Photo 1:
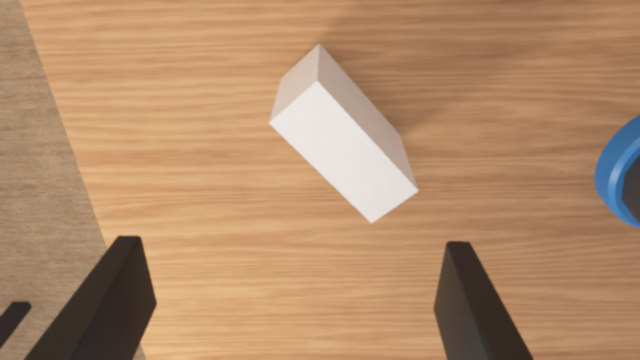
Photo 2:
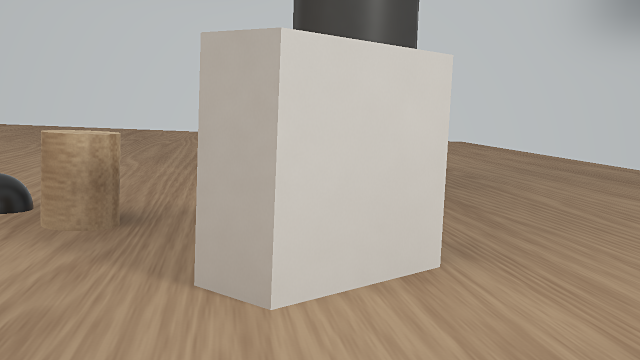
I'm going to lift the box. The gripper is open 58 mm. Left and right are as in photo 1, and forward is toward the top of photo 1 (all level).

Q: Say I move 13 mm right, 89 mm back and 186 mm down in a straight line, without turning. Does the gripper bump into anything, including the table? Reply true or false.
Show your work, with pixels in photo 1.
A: Path of the gripper's tip: (294, 275) to (335, 182)
Height above the table: 204 mm to 17 mm
After 147 mm, a finger hits the box at (388, 178).
Answer: true
